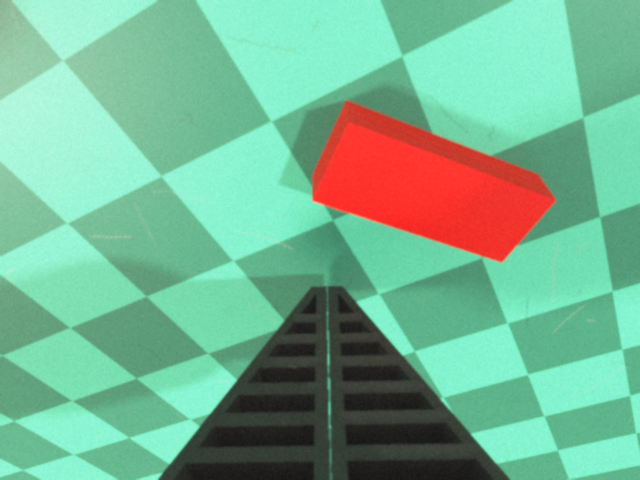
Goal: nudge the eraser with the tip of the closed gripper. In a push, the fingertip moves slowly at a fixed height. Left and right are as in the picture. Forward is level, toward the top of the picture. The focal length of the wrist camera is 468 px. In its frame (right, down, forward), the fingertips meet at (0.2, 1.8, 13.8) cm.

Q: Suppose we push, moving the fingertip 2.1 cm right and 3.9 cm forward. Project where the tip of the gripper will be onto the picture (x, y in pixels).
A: (415, 187)

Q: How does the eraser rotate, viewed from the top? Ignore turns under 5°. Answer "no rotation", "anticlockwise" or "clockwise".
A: clockwise
